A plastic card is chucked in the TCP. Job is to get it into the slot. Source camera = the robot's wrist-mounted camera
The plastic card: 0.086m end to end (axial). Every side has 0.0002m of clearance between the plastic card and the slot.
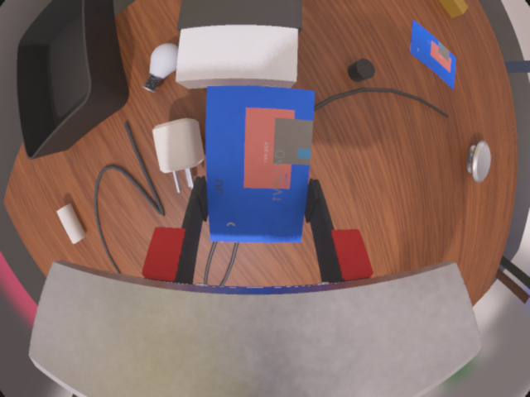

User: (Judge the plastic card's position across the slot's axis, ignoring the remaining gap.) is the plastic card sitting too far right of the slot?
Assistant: yes

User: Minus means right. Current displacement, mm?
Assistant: -12.3 mm

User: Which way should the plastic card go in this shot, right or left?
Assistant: It should go left.

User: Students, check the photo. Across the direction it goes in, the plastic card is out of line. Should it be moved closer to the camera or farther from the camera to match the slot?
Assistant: Farther

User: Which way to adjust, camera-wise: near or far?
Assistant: Far.
